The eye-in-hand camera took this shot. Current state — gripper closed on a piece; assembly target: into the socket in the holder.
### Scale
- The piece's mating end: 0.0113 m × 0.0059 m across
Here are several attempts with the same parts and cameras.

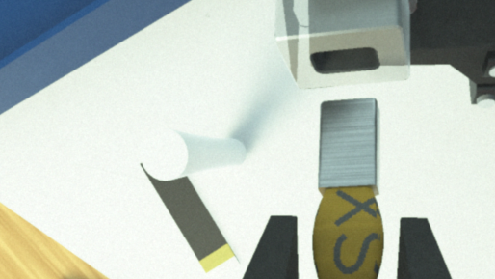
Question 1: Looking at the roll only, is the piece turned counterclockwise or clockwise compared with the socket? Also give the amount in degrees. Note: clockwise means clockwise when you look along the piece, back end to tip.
clockwise, 1°

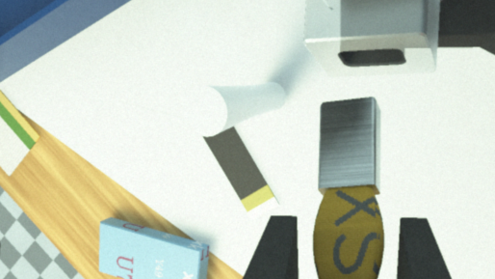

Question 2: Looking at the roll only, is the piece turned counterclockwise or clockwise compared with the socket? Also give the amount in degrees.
0°

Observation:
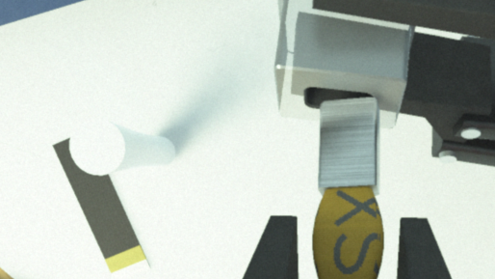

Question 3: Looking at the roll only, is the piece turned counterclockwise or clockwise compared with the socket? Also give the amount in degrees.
counterclockwise, 13°

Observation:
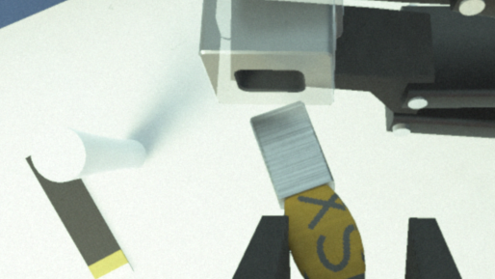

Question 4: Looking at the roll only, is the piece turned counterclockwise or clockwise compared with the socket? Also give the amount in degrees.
0°

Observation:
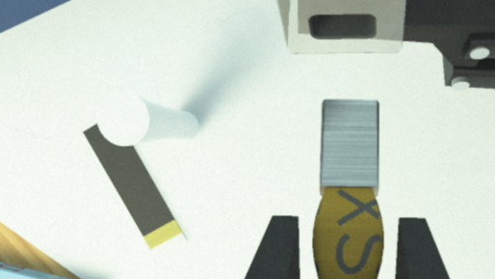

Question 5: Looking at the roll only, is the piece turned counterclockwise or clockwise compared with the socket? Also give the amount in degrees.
clockwise, 2°

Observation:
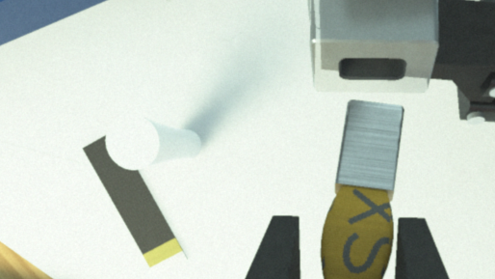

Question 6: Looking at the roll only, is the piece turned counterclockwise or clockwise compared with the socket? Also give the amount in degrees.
0°

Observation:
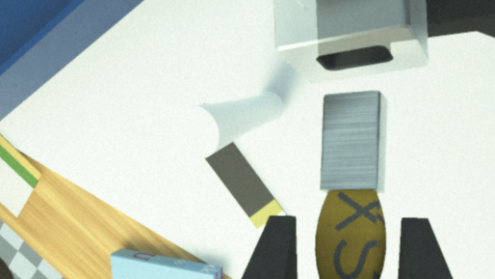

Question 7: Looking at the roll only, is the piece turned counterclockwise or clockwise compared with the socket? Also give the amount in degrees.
counterclockwise, 2°
